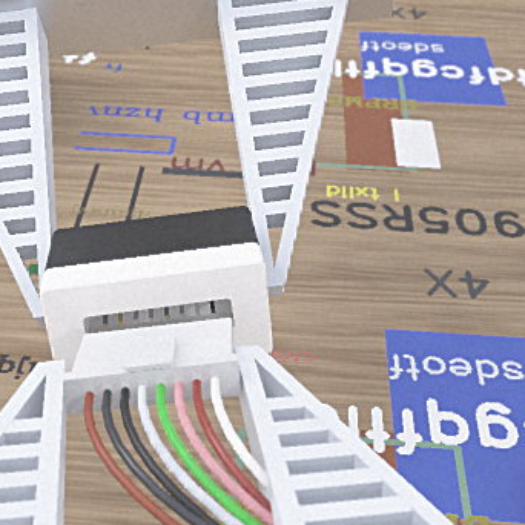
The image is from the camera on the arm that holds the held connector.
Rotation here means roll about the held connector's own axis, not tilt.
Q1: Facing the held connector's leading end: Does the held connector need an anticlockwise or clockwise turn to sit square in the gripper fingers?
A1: Anticlockwise

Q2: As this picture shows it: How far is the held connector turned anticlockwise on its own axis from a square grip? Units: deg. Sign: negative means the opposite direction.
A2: 6.4

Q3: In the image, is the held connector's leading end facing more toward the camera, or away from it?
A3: Away
